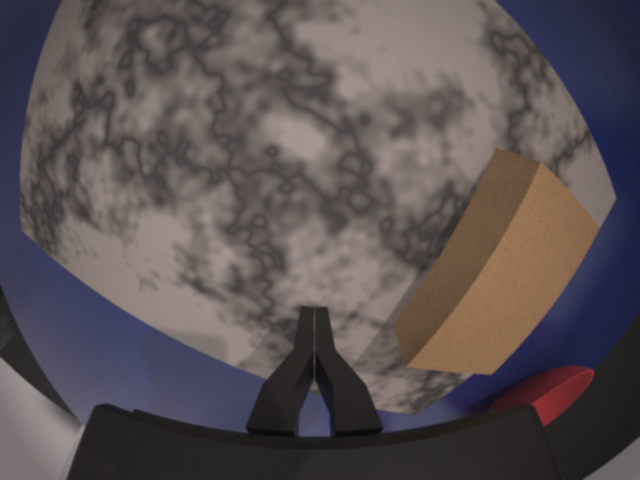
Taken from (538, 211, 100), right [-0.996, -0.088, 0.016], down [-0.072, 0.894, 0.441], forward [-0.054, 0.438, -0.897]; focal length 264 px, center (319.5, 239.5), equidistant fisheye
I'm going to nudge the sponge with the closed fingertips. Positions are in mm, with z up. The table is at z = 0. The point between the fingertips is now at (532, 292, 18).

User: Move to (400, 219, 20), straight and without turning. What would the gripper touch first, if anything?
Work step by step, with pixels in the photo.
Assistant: Path of the gripper's tip: (314, 323) to (589, 203)
Height above the table: 18 mm to 20 mm
After 52 mm, a finger hits the sponge at (448, 318).
Answer: The sponge

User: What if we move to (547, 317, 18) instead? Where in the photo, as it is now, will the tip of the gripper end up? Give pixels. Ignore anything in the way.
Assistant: (280, 357)
